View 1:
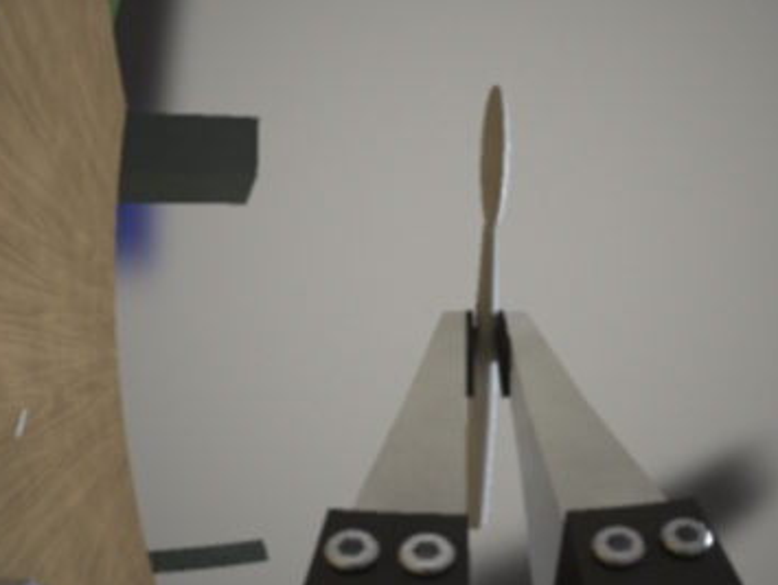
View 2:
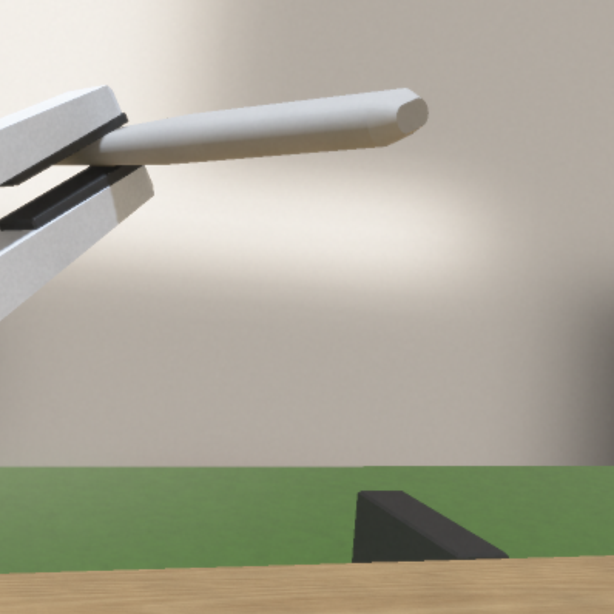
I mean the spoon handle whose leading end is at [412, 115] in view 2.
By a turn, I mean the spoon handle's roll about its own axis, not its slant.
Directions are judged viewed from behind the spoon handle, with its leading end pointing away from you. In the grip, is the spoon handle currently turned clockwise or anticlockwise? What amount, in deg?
anticlockwise, 8°

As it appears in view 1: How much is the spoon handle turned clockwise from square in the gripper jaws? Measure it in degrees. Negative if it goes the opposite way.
-8

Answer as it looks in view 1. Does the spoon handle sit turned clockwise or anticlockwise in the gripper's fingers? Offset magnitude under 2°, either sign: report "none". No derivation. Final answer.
anticlockwise

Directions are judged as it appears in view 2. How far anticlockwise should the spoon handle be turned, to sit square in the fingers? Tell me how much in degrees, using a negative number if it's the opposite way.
8
